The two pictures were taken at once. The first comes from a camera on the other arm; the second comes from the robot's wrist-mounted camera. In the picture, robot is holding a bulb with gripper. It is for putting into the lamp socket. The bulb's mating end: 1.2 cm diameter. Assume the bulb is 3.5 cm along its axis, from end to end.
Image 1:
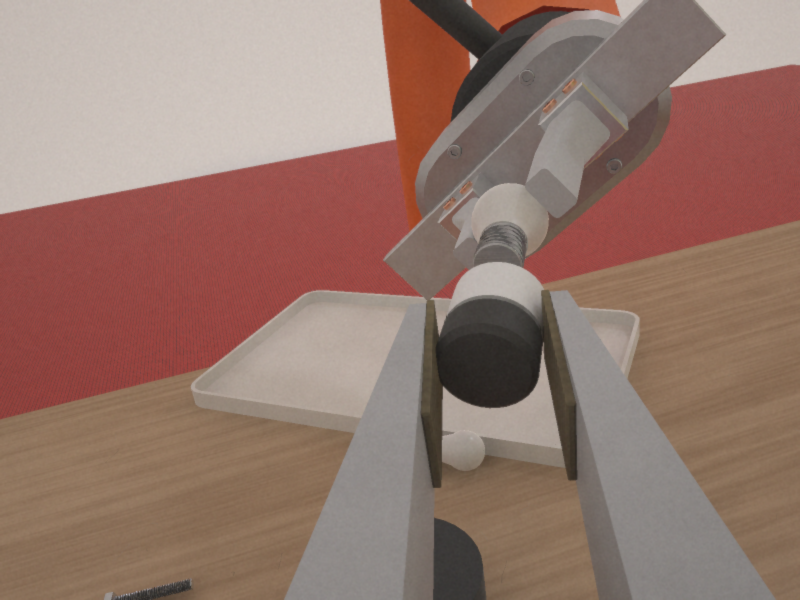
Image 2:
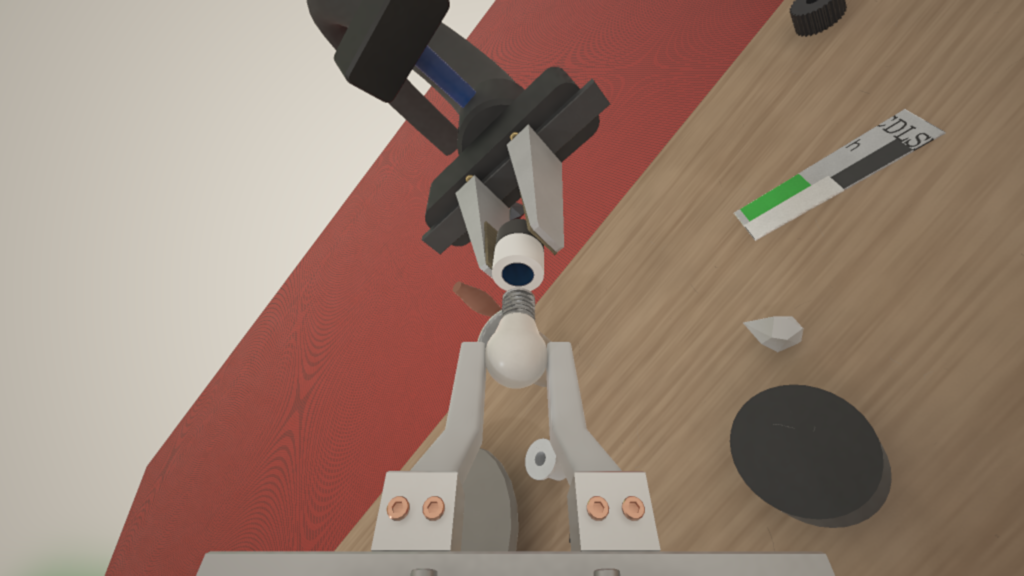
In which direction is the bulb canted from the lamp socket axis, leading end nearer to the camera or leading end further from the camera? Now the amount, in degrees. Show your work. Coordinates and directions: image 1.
Leading end at (497, 266)
30 mm back along its center line: (512, 213)
If it were straight, that would be at (510, 211)
The difference has a component of 2.3 px further from the camera
At about 3.41 px/mm, that's 2.3 / 3.41 = 0.7 mm
Its tail end leans asin(0.7 / 30) = 1° that way, so its leading end points nearer to the camera
So: Nearer, 1°
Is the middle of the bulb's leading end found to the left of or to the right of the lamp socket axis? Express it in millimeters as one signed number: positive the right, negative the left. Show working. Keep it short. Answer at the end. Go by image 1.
Leading end at (497, 266), lamp socket at (499, 302)
Gap along the axis ≈ 14.6 mm
Pushed straight in, it lands at (488, 299)
Its miss has a component of 11.6 px to the left
Scale that way ≈ 4.71 px/mm
Offset = 11.6 / 4.71 = 2.5 mm
So: -2.5
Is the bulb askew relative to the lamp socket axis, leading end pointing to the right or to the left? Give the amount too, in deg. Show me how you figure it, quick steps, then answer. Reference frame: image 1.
Leading end at (497, 266)
30 mm back along its center line: (512, 213)
If it were straight, that would be at (510, 211)
The difference has a component of 1.6 px to the right
At about 3.77 px/mm, that's 1.6 / 3.77 = 0.4 mm
Its tail end leans asin(0.4 / 30) = 1° that way, so its leading end points to the left
So: Left, 1°
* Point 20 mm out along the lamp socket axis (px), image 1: (509, 258)
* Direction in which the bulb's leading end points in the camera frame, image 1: [-0.25, 0.51, -0.83]
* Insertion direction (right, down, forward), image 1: [-0.24, 0.53, -0.81]
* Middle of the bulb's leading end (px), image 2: (519, 298)
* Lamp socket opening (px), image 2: (517, 274)
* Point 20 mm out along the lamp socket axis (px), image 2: (515, 313)
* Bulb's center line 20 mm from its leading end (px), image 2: (516, 343)
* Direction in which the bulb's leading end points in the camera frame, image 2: [0.04, -0.73, 0.69]
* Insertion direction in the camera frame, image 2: [0.05, -0.71, 0.70]
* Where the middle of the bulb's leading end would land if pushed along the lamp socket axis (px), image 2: (520, 270)
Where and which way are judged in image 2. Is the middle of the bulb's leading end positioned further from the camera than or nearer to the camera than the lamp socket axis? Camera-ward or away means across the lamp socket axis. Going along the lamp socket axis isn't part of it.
Nearer
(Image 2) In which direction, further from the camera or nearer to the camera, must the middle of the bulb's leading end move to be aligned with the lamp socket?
Further
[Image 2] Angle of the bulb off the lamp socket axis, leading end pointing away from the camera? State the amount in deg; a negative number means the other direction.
-1
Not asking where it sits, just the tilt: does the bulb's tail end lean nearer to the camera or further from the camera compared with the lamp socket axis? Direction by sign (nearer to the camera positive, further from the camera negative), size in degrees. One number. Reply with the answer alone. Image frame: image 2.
-1
